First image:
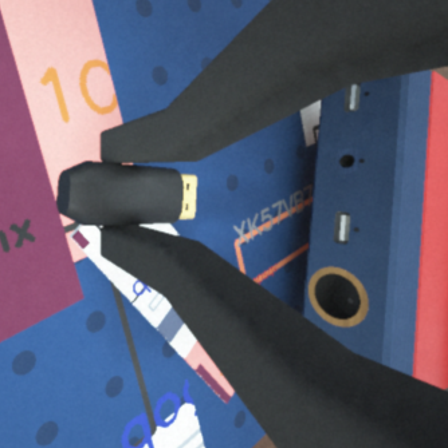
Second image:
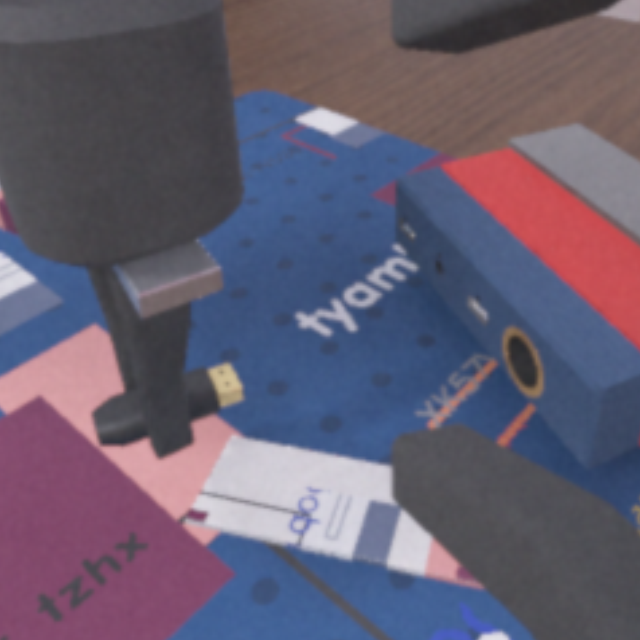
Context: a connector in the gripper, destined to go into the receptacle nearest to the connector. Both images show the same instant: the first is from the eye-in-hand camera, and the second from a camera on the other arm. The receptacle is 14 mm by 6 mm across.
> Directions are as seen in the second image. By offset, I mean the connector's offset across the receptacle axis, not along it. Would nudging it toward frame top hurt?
Yes
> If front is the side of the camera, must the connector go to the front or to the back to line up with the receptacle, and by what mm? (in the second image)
To the front, 3.0 mm.
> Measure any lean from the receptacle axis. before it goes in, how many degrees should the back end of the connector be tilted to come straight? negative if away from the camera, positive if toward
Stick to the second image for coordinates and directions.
-6°
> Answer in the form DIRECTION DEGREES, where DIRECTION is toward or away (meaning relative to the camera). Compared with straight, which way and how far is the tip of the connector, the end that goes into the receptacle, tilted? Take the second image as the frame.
away 6
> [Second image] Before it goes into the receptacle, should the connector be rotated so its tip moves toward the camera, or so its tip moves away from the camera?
It should be rotated so its tip moves toward the camera.
